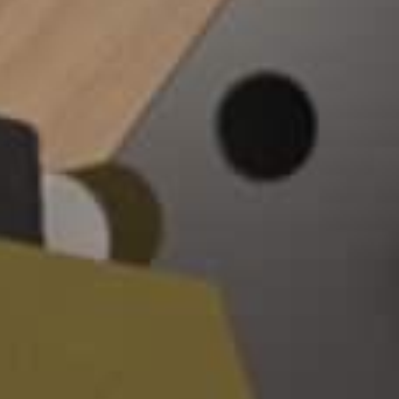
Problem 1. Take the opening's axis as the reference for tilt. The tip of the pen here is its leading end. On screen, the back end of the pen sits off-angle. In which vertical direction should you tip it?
Up
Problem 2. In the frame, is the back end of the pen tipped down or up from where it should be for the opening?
down
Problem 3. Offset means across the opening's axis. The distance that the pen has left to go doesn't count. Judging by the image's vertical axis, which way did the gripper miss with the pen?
Down
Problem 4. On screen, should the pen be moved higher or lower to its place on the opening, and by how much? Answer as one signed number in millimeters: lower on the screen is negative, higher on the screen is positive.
+7.8 mm
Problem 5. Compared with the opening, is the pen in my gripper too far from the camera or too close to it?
It's too close to the camera.
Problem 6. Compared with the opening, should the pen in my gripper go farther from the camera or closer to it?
It should go farther from the camera.
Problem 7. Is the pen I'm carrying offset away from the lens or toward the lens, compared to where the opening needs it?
It's offset toward the lens.
